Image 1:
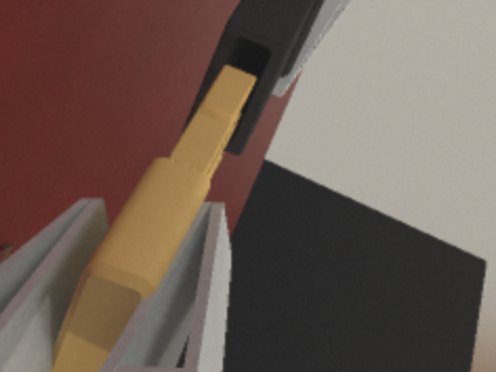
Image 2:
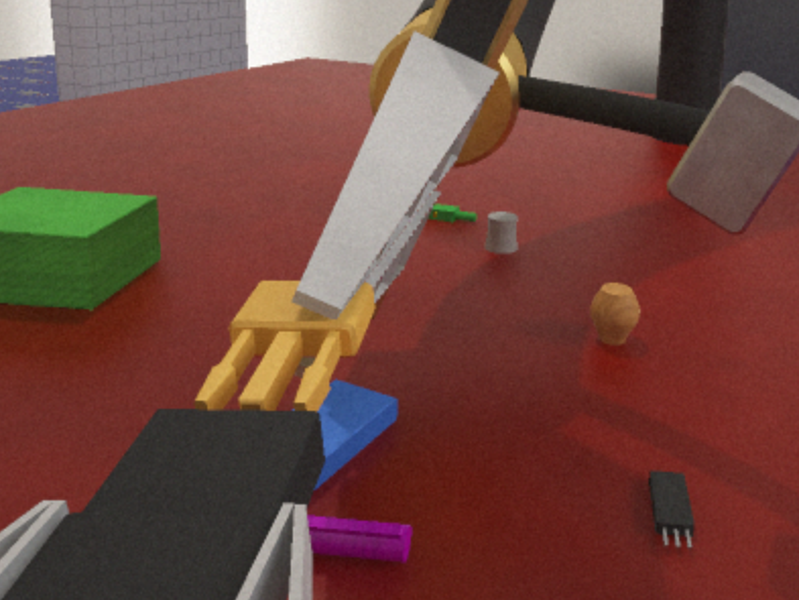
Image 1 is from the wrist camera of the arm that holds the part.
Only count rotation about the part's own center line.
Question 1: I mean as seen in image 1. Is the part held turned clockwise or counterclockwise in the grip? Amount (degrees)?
clockwise, 26°
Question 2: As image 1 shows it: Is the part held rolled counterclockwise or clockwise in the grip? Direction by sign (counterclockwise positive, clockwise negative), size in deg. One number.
-26
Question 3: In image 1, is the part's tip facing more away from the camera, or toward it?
away
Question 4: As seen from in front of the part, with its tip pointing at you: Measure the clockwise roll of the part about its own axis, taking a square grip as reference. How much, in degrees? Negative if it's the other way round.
-26
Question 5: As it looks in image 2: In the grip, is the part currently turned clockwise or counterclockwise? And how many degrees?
counterclockwise, 26°
